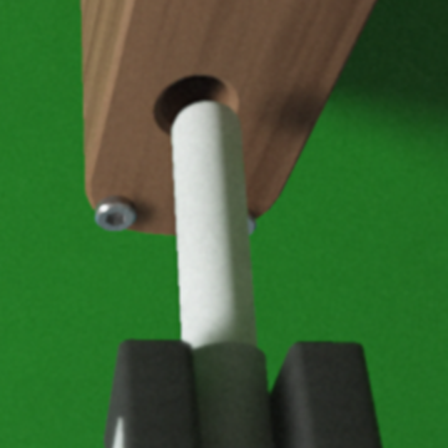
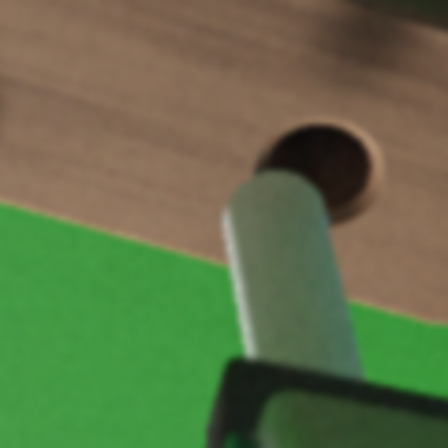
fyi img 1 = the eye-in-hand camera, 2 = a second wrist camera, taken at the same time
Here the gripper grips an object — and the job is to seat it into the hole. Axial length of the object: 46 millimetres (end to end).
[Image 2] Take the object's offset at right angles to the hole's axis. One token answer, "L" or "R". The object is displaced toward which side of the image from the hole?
L

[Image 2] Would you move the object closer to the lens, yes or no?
No

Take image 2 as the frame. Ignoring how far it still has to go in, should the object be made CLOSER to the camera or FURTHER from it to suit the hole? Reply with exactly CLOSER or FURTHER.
FURTHER

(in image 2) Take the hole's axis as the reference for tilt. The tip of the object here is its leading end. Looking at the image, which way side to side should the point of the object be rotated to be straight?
Right

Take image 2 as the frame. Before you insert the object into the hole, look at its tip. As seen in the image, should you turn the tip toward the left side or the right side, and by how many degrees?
The right side, 7 degrees

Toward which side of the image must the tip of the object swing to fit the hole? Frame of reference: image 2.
Right

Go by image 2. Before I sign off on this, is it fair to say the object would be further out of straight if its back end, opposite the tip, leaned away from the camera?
Yes

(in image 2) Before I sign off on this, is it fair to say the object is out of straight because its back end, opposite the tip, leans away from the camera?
Yes

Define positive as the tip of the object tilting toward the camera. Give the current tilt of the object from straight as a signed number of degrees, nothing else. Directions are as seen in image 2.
2
